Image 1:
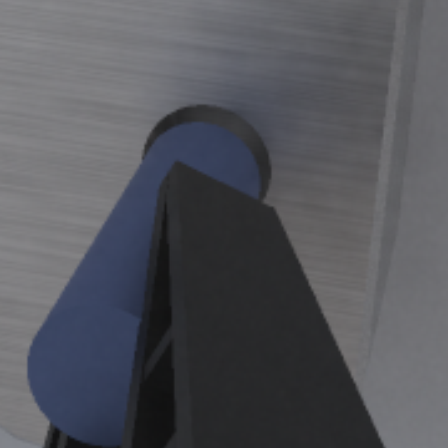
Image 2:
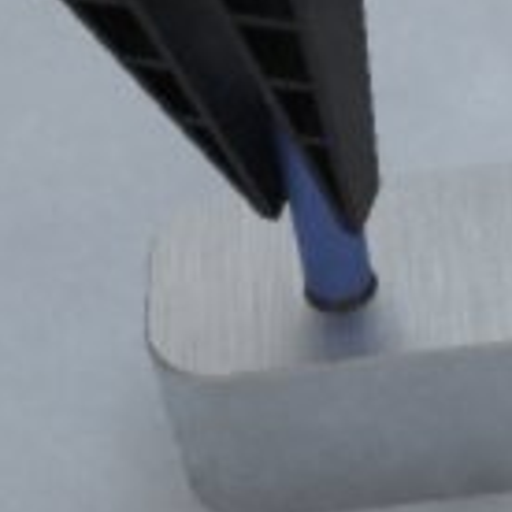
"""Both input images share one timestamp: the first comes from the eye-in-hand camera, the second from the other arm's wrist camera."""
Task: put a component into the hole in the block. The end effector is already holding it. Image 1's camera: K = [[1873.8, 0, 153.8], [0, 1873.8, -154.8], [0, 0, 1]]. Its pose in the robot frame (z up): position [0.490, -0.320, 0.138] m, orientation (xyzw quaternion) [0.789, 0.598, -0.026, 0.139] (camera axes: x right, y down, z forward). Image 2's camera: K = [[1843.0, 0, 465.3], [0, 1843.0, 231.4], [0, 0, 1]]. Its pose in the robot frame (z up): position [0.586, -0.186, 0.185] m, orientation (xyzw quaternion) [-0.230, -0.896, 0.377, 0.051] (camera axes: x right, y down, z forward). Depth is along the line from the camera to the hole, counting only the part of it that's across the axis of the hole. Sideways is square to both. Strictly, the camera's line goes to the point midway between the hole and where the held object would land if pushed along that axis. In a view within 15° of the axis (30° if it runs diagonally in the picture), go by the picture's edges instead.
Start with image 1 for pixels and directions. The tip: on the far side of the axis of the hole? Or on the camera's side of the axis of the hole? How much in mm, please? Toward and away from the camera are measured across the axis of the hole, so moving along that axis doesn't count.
0.0 mm
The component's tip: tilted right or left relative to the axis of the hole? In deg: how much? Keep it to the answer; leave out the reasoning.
0 degrees
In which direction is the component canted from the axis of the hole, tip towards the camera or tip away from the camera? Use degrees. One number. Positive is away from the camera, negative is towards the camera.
0
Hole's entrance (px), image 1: (206, 167)
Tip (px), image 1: (201, 179)
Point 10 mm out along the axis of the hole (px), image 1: (182, 213)
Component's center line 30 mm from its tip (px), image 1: (116, 345)
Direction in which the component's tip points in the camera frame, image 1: [0.21, -0.19, 0.96]
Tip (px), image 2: (338, 274)
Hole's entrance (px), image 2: (340, 286)
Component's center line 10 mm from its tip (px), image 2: (328, 225)
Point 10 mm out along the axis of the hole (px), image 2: (331, 237)
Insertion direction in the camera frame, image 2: [0.08, 0.70, 0.71]
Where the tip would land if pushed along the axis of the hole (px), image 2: (340, 286)
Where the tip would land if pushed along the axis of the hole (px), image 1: (206, 168)
